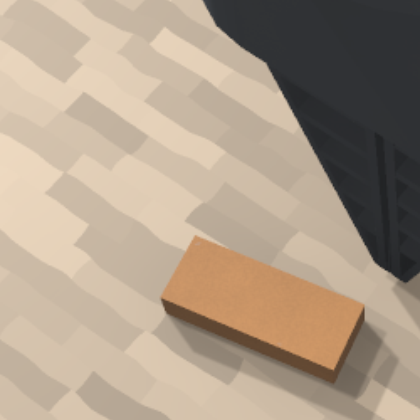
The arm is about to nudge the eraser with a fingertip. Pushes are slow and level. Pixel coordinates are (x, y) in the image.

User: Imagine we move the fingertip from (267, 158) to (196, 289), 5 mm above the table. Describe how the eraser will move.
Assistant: It slides, and turns counterclockwise by about 30° (seen from above).
